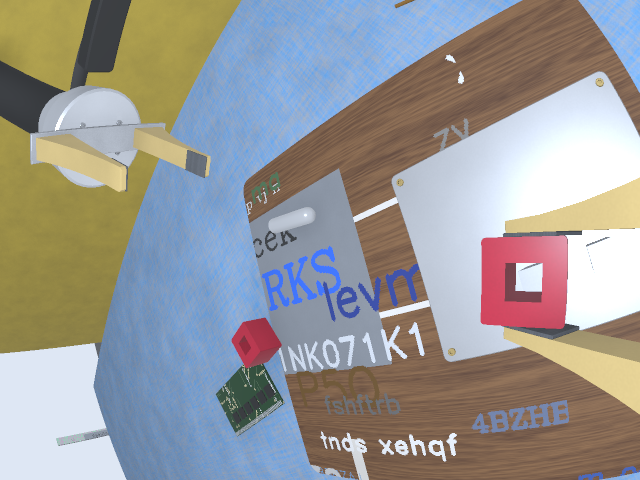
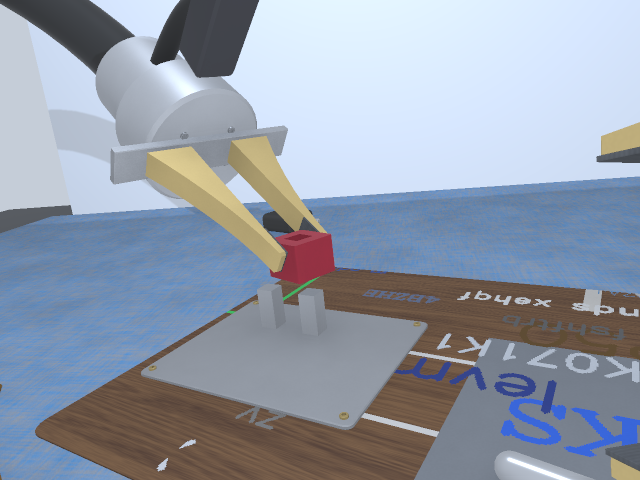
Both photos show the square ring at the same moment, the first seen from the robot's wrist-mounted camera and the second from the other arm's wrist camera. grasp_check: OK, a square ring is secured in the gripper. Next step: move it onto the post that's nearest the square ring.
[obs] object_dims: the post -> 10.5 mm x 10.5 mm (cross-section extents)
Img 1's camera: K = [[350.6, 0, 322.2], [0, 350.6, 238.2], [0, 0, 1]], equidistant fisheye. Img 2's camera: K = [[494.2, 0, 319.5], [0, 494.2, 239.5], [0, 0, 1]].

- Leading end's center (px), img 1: (531, 274)
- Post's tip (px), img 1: (533, 280)
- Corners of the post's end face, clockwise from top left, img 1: (517, 271), (542, 263), (550, 289), (525, 297)
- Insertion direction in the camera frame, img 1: [0.67, -0.01, 0.74]
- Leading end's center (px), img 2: (302, 273)
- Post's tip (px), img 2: (310, 291)
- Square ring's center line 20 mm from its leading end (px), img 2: (298, 239)
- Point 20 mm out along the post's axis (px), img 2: (306, 258)
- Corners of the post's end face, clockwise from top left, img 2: (297, 294), (307, 287), (322, 289), (313, 296)
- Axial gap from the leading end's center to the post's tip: 12 mm
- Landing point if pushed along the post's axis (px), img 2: (305, 293)
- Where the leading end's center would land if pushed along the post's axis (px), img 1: (535, 271)
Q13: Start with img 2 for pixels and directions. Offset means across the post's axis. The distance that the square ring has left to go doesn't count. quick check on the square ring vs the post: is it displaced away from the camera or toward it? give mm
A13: toward the camera, 2 mm
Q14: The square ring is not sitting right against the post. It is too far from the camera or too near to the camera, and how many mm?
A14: Too near to the camera, by 2 mm.
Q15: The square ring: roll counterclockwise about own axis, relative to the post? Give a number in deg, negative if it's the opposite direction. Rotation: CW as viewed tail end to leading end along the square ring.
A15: -18
